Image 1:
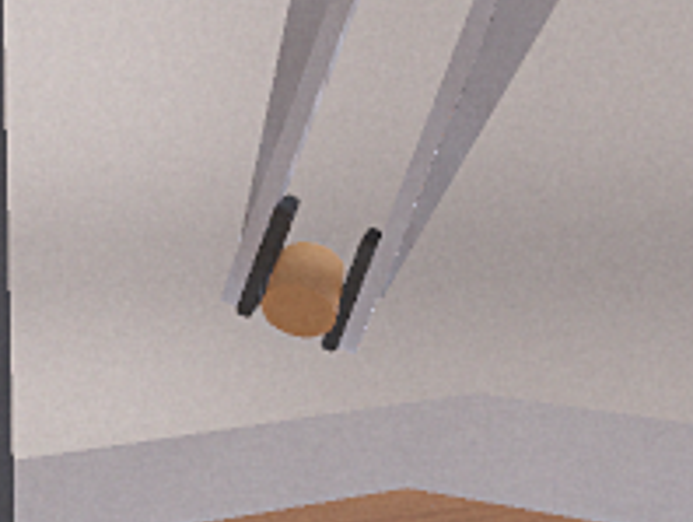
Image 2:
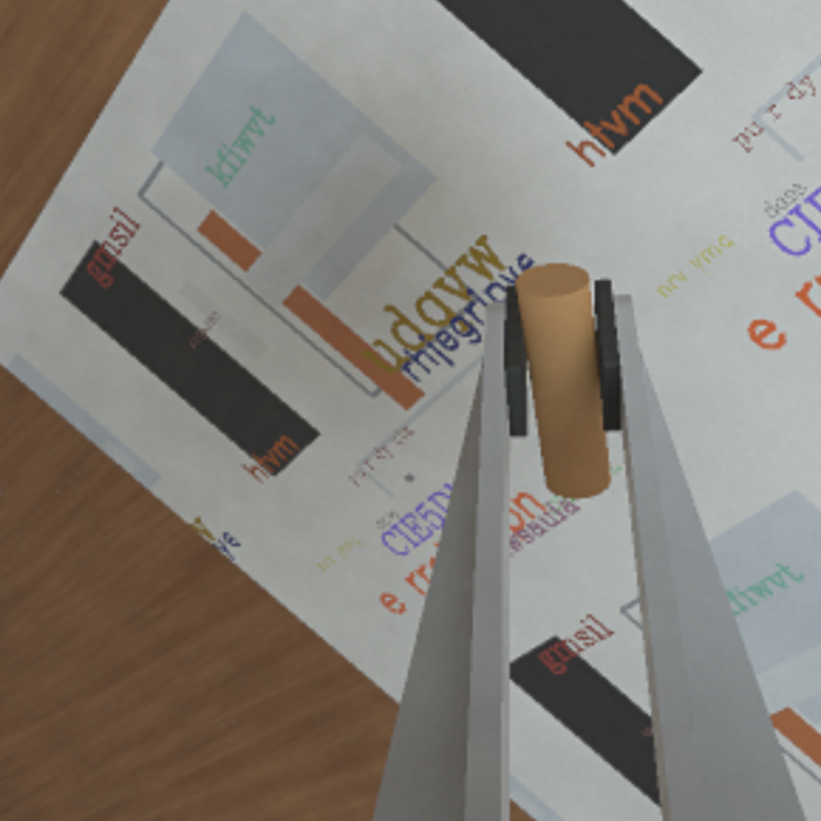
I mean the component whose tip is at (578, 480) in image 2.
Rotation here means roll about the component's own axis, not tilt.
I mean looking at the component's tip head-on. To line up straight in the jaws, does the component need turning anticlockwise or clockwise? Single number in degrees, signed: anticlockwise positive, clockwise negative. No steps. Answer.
-6

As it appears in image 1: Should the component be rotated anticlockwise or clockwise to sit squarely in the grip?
clockwise

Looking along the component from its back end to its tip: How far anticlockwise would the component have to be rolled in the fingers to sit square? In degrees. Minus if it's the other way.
6
